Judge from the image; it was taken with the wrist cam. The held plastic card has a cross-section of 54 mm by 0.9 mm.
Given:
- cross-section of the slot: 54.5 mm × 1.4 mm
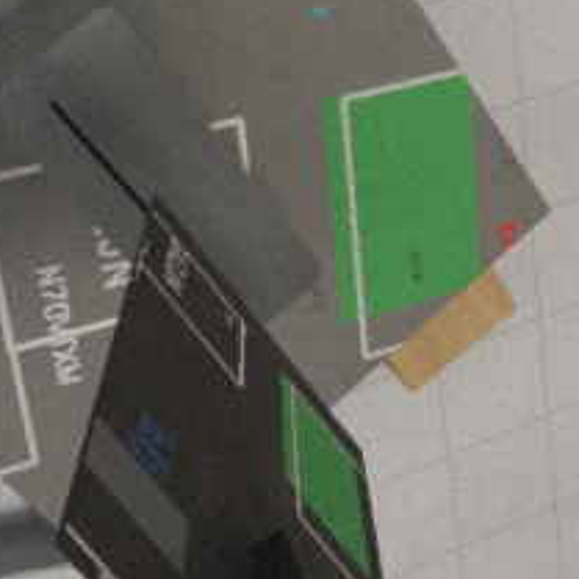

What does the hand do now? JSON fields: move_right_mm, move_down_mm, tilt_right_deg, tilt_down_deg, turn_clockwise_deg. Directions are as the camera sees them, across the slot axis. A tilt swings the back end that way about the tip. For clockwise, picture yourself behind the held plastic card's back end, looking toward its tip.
{"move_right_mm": -5.3, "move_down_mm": -1.1, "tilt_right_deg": 20, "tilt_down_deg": 4, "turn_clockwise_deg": 0}
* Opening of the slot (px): (140, 204)
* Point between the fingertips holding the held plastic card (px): (265, 566)
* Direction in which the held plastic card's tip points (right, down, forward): [-0.03, -0.23, 0.97]
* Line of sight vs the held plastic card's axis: 24.9°
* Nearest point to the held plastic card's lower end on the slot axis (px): (228, 327)
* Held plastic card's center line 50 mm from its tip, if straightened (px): (410, 523)
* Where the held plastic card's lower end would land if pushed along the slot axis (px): (167, 205)
